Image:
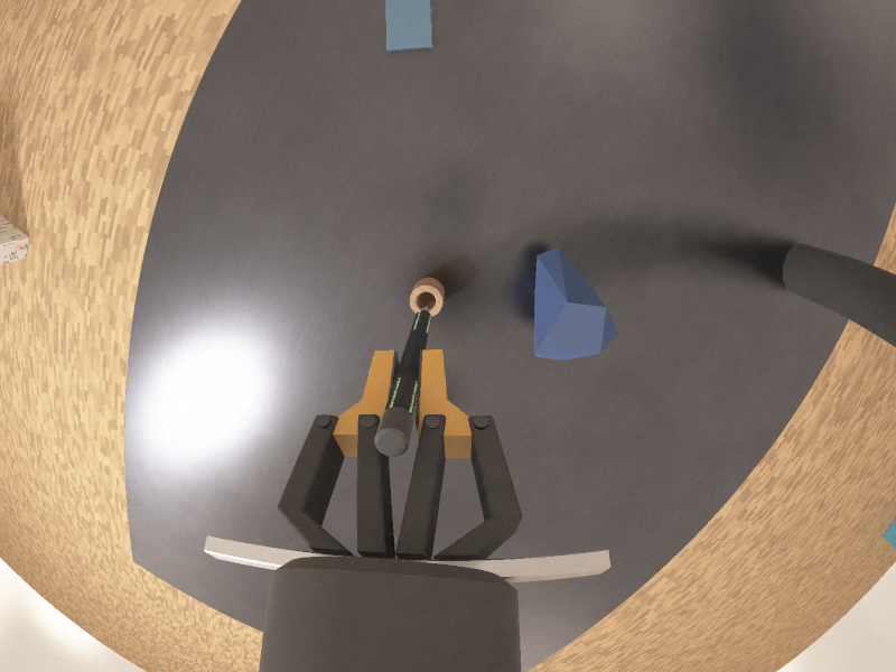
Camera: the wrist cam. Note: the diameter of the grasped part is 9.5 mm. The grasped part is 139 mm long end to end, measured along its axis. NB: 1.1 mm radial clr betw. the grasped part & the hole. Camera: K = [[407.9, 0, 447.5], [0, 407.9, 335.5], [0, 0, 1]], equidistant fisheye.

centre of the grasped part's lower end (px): (426, 307)
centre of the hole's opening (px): (426, 301)
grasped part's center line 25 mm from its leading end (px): (423, 319)
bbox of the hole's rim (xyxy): [416, 292, 435, 310]
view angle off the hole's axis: 15°
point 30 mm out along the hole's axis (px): (422, 315)
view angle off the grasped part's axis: 16°
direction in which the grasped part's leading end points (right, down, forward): [0.02, -0.33, 0.94]

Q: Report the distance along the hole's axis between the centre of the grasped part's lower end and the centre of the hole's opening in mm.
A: Can't tell exactly at this size: probably 0 to 21 mm. A closer look would settle it.

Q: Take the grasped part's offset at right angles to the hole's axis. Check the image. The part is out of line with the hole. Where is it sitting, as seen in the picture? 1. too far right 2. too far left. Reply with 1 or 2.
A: 1

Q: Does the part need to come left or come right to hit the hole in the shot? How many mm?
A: Left, 1.1 mm

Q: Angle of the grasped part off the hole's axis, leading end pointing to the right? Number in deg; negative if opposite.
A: 0

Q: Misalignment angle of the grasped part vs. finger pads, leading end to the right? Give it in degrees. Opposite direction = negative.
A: 0

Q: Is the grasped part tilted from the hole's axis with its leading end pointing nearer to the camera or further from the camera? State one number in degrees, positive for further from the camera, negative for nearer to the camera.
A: 0
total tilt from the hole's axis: 0°
